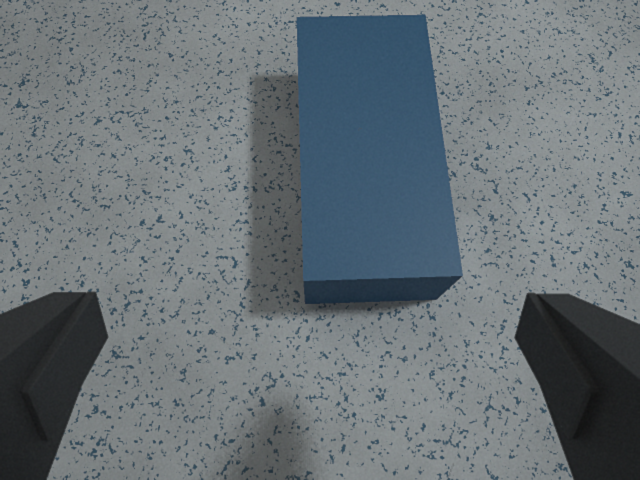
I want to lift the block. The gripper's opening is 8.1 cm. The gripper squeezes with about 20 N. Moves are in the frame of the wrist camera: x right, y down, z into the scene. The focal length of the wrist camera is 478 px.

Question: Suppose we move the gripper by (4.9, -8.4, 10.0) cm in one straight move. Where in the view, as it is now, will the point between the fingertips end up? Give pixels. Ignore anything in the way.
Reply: (437, 68)

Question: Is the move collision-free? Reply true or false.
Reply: false

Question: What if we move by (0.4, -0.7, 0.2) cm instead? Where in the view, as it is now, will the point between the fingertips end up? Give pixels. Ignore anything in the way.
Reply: (333, 276)

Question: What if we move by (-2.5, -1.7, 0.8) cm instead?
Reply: (194, 227)
